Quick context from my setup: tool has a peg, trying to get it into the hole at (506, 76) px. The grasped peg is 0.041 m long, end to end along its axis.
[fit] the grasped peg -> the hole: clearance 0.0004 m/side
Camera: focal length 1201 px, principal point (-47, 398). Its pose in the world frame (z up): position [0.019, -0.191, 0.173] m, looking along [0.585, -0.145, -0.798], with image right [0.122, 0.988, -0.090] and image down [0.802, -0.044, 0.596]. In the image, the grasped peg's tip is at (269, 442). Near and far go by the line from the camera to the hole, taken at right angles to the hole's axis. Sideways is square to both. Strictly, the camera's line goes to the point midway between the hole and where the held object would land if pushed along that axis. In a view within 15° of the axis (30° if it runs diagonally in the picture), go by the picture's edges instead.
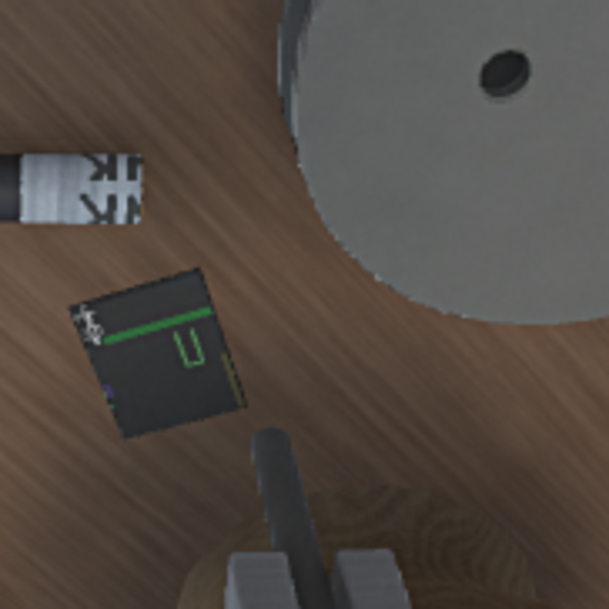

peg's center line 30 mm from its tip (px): (309, 601)
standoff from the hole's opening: 22.4 mm
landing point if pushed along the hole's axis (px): (251, 351)

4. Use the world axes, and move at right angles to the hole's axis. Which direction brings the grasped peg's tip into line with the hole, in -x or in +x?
-x

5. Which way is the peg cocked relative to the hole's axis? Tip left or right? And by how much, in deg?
left, 2.0°

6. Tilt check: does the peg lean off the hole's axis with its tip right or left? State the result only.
left

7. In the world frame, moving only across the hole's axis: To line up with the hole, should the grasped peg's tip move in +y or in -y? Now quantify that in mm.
+y, 31.1 mm

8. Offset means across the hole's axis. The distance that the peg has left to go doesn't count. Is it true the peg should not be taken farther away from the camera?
Yes

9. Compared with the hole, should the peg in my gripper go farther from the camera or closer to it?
It should go closer to the camera.

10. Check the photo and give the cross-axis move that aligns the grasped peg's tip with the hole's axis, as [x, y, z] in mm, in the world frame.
[-41.1, 31.1, 0.0]

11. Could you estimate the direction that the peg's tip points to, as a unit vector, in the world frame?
[0.00, -0.04, -1.00]
